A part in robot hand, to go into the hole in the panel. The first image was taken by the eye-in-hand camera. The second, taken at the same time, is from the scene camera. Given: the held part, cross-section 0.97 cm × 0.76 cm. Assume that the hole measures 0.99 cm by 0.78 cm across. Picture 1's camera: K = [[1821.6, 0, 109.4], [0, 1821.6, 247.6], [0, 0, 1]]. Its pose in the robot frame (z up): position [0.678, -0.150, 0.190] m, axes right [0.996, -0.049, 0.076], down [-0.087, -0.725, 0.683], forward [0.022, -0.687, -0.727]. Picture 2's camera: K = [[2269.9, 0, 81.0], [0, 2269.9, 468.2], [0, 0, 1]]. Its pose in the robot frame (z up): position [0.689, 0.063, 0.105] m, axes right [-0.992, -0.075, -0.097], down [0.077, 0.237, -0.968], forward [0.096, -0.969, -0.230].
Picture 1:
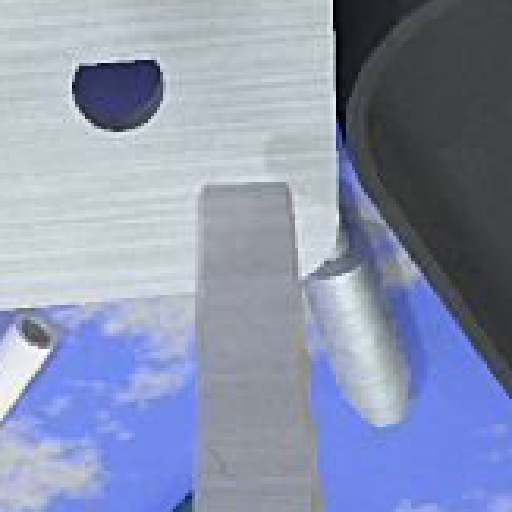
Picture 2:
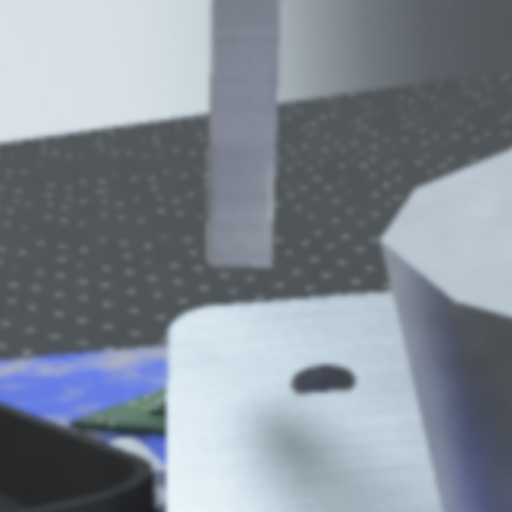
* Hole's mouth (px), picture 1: (118, 87)
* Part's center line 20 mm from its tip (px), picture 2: (242, 131)
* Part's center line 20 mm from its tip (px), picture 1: (249, 308)
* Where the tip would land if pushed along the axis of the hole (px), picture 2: (247, 359)
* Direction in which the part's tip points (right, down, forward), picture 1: [0.05, -0.47, 0.88]
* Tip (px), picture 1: (245, 207)
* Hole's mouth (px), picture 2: (323, 382)
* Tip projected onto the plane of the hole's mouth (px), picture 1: (225, 149)
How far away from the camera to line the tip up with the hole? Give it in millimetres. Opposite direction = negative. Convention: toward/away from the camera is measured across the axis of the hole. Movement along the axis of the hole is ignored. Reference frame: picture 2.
-8
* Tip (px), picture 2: (238, 258)
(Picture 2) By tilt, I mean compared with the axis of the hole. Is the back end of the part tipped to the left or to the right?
right
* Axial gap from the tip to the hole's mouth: 18 mm
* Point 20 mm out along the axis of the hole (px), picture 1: (130, 148)
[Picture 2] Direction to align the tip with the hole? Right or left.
Right
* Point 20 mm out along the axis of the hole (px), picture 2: (315, 265)
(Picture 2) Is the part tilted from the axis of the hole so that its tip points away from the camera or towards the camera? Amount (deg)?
6° towards
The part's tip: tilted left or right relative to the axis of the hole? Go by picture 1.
Right
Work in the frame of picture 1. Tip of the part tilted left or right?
Right
